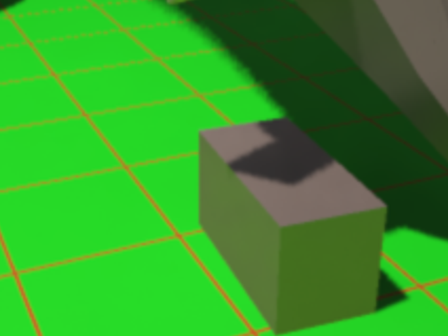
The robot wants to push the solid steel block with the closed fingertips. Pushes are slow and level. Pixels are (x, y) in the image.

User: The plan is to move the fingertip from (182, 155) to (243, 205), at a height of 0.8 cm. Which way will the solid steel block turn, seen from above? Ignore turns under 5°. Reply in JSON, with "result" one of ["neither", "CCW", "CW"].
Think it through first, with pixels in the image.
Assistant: In the image, it goes mostly right.
The center of mass is at (281, 216). Projected to the push's height, it's at (280, 234).
The push's line passes through the center of mass.
Pushing right, through the center of mass, slides it with almost no turn.
Answer: {"result": "neither"}
